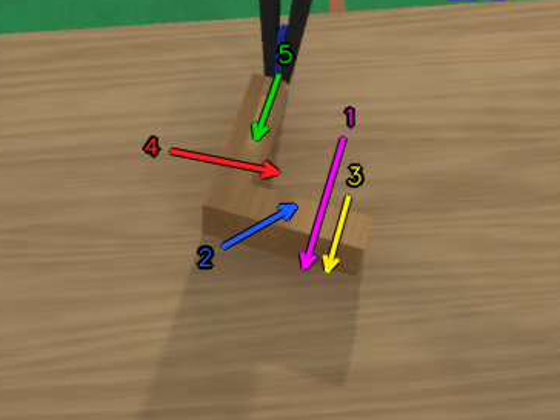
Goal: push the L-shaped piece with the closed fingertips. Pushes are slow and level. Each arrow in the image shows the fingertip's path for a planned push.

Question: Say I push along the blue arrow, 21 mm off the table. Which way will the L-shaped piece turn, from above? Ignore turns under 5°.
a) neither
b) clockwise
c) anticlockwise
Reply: c
